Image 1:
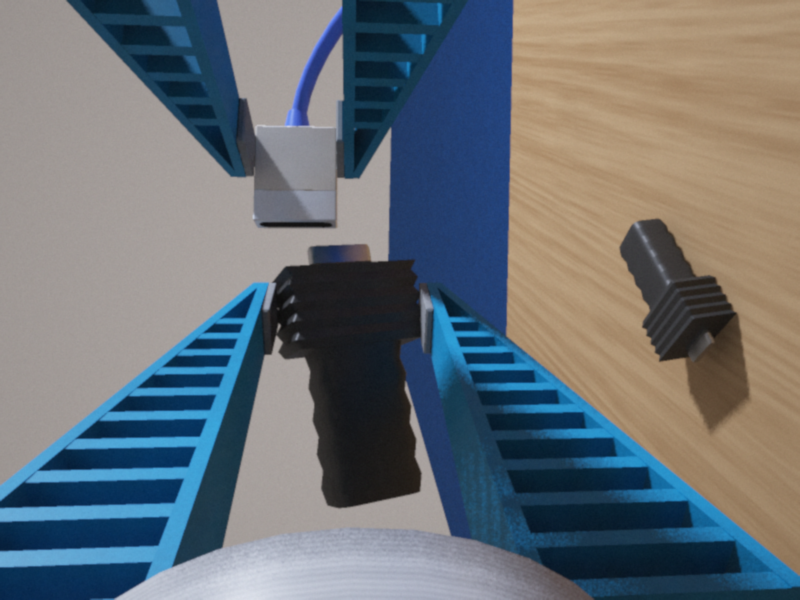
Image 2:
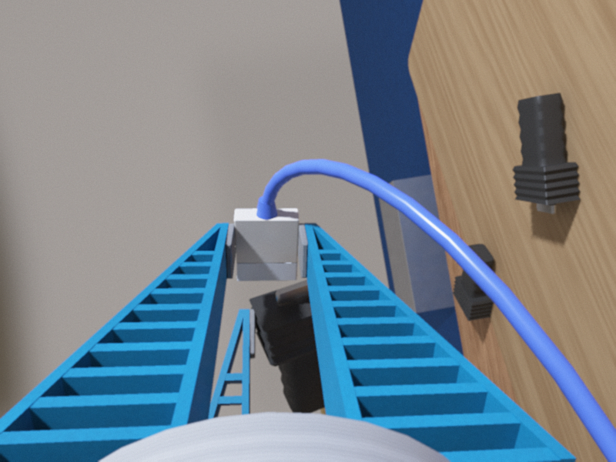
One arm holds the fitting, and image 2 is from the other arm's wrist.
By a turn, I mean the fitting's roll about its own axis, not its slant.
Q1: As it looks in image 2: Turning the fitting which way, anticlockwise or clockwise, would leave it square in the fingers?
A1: clockwise
